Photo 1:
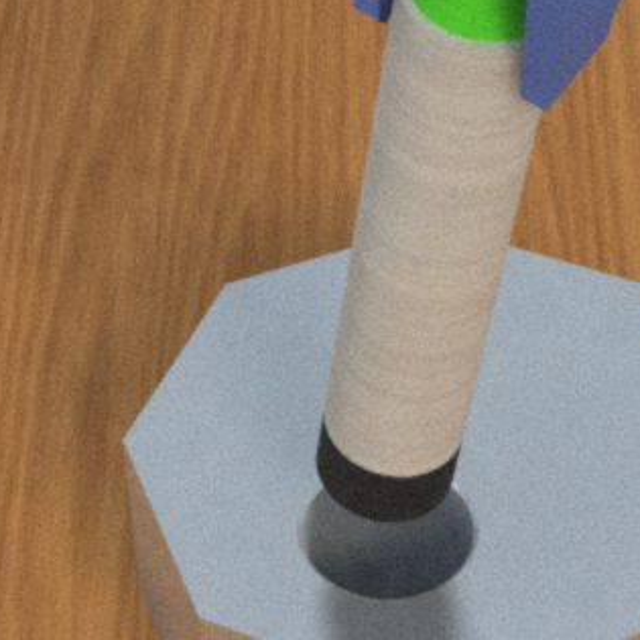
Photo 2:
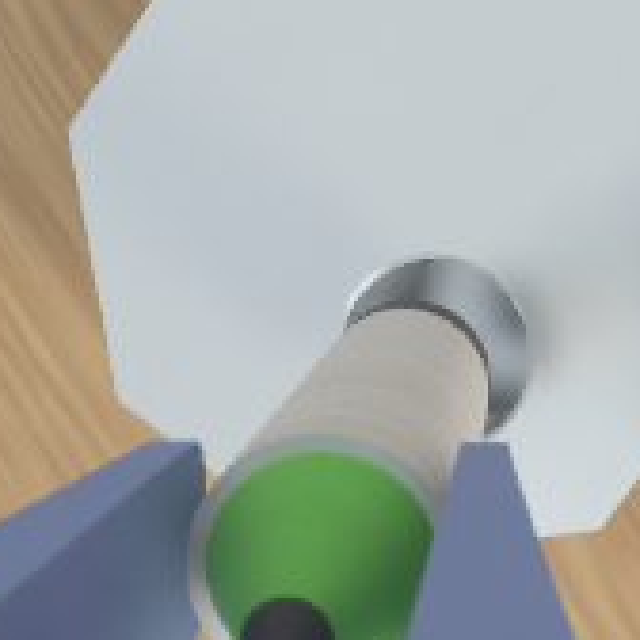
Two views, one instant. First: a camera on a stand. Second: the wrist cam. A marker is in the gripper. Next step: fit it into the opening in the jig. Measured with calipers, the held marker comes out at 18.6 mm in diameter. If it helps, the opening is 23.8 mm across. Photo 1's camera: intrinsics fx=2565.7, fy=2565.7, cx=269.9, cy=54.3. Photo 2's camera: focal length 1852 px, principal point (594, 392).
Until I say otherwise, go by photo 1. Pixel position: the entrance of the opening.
(387, 527)
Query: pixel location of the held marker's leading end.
(384, 468)
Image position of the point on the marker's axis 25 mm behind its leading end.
(407, 353)
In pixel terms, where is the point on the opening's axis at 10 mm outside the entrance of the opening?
(386, 478)
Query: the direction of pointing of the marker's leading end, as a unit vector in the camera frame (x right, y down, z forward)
[-0.09, 0.70, 0.71]
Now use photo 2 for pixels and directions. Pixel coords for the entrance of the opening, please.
(433, 355)
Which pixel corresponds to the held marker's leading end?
(410, 377)
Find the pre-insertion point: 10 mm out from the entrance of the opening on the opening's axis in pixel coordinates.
(415, 366)
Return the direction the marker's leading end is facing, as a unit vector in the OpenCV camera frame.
[-0.03, -0.15, 0.99]
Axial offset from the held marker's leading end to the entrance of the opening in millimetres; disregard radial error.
13.1 mm
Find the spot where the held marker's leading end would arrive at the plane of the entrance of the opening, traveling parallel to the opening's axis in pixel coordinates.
(435, 363)
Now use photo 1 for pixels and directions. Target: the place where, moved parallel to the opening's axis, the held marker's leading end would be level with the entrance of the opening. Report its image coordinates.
(385, 532)
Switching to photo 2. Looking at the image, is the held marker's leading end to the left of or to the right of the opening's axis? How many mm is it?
0.2 mm right
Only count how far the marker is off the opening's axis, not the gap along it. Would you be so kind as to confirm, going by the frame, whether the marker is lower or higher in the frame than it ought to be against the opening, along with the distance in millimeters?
Lower, 0.9 mm
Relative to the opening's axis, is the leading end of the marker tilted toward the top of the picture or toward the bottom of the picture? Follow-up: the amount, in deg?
0°
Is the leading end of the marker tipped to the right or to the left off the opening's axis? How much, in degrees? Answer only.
9° left
